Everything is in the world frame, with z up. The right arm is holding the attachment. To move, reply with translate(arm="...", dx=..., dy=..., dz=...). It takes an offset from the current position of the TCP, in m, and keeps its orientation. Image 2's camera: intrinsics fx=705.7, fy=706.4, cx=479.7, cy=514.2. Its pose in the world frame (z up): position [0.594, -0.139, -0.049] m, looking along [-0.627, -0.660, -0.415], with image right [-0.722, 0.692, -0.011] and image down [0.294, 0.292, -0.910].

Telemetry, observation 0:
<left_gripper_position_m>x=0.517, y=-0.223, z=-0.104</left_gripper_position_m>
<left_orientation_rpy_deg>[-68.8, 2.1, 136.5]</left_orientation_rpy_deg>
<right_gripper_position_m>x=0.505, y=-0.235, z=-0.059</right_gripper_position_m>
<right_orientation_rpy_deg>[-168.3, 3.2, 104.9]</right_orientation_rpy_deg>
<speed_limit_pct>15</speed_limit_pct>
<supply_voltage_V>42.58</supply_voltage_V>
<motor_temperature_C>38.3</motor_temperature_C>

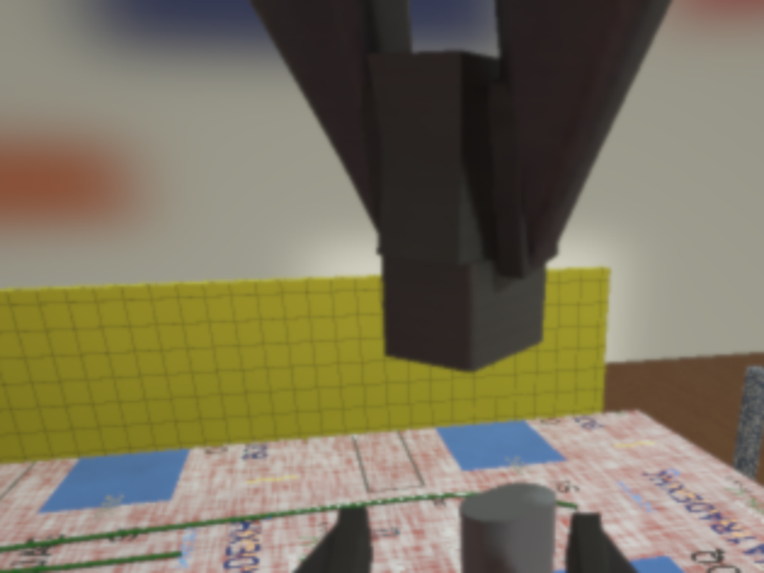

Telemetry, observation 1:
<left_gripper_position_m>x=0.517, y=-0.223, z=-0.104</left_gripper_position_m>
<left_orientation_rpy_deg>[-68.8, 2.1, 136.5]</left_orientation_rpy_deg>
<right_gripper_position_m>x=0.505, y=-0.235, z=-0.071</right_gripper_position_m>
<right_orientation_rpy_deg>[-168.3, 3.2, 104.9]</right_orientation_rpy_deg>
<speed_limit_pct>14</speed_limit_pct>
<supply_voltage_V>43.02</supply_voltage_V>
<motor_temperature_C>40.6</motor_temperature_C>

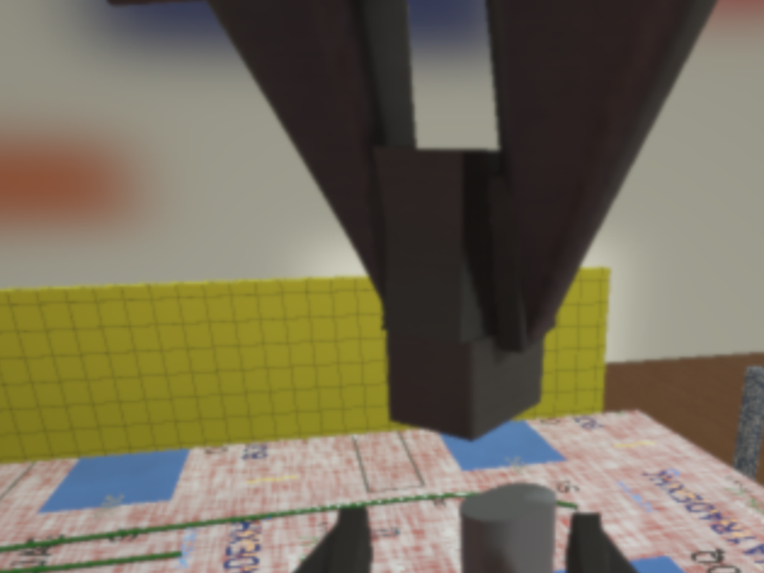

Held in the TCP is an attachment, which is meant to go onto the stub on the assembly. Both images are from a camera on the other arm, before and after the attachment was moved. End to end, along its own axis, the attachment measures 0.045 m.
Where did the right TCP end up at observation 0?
x=0.505, y=-0.235, z=-0.059

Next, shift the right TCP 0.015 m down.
translate(arm="right", dx=0.000, dy=0.000, dz=-0.015)
